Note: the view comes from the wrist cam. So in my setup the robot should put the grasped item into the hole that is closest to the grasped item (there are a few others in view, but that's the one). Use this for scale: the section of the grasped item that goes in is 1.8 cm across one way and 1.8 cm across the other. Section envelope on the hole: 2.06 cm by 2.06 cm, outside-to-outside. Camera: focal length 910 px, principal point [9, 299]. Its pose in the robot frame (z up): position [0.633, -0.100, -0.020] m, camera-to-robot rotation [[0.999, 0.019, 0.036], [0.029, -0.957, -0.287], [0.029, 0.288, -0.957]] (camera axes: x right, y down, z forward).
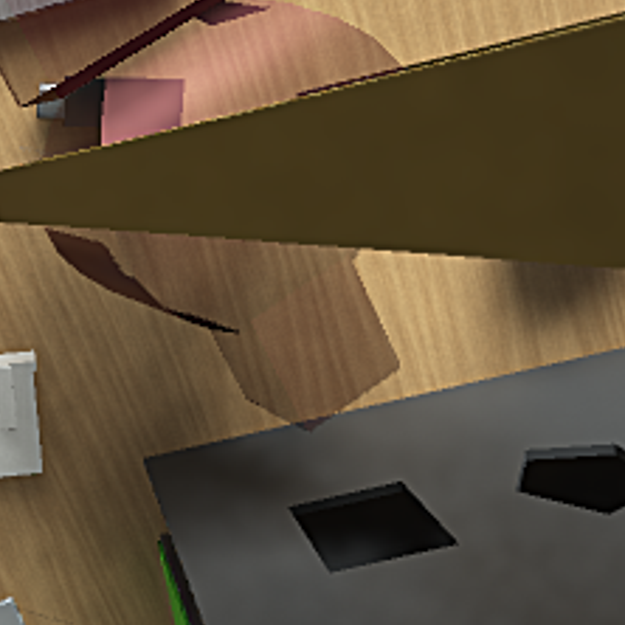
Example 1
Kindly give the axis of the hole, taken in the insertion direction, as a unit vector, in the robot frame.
[0.26, -0.96, 0.00]

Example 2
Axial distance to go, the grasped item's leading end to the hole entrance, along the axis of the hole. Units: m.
0.026 m

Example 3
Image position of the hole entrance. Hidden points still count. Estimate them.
[367, 524]

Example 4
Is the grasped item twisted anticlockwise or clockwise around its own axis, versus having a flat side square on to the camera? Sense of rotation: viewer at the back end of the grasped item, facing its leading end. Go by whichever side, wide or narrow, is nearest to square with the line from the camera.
anticlockwise

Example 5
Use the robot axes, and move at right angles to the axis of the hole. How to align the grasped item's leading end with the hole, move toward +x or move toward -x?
+x

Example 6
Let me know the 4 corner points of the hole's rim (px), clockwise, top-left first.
[287, 507], [401, 481], [459, 544], [329, 573]

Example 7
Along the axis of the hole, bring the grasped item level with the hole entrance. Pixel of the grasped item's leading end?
[343, 528]

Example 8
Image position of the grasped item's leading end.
[321, 387]

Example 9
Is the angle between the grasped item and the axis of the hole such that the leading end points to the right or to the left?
right

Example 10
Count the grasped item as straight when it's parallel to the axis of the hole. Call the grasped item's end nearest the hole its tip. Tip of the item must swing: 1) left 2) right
1

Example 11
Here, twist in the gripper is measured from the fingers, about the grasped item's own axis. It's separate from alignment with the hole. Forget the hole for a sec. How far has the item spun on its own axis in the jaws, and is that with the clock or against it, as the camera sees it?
10 degrees with the clock

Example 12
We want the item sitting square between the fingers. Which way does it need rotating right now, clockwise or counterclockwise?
It needs rotating counterclockwise, by 10°.

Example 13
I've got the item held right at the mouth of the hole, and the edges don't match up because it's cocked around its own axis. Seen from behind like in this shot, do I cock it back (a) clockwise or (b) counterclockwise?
a

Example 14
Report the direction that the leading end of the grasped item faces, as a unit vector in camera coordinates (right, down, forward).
[0.49, 0.83, 0.26]
